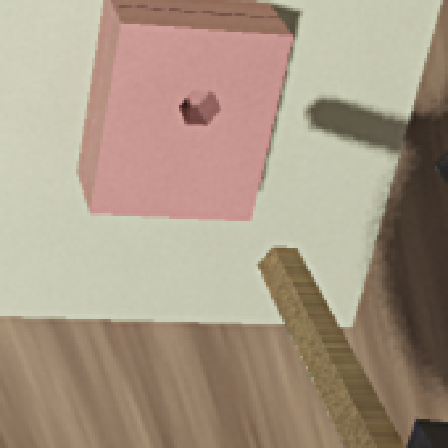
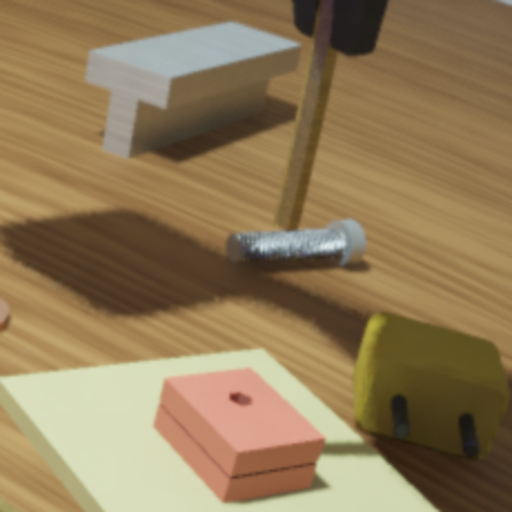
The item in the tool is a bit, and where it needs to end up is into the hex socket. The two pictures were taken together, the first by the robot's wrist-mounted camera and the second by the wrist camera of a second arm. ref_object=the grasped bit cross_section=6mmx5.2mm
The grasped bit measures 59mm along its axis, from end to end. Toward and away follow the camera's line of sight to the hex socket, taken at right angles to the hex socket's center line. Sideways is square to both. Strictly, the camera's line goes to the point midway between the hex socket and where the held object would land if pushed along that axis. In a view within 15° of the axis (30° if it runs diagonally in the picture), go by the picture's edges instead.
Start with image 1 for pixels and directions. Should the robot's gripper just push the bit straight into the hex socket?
Yes. It's lined up and straight, so guide it straight in.
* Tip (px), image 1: (279, 263)
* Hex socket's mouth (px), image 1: (199, 108)
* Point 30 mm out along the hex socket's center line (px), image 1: (251, 209)
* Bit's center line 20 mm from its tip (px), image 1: (330, 362)
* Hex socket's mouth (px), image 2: (240, 399)
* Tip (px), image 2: (285, 226)
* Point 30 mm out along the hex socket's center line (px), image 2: (271, 282)
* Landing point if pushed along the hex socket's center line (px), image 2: (240, 398)
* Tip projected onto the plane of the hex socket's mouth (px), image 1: (200, 107)
